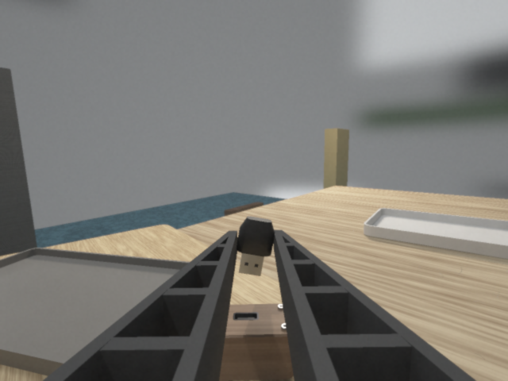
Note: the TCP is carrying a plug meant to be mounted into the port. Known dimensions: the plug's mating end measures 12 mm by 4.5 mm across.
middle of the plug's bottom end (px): (249, 272)
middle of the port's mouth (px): (245, 316)
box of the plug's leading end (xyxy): [238, 269, 260, 276]
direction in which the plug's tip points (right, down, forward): [-0.17, 0.98, 0.14]
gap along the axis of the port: 28.1 mm
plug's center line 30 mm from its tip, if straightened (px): (248, 218)
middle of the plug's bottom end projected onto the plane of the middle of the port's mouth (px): (250, 320)
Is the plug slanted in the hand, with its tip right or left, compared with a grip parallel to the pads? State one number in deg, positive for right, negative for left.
-11
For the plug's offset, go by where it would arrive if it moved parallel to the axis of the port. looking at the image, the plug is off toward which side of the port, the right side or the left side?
the right side
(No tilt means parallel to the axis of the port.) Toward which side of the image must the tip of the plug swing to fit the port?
Right
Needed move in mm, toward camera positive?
-3.9 mm
